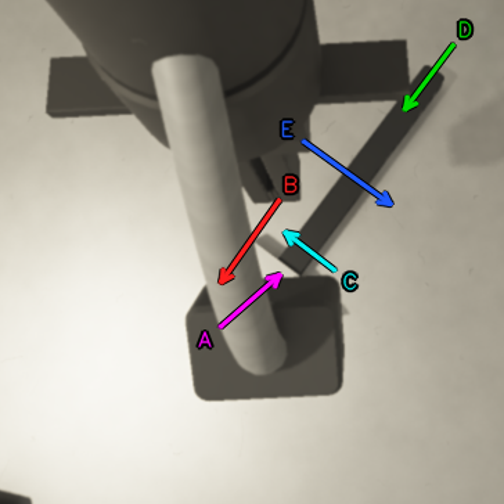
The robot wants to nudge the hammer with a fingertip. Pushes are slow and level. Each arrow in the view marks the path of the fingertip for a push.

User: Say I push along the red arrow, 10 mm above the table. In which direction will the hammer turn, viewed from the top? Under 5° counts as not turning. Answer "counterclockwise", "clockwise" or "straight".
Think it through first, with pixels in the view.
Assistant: The push goes from [279, 200] to [221, 282].
In the view, it goes mostly down.
The center of mass is at [288, 262].
The push's line passes left of the center of mass.
Pushing down, left of the center of mass, turns it counterclockwise.
Answer: counterclockwise
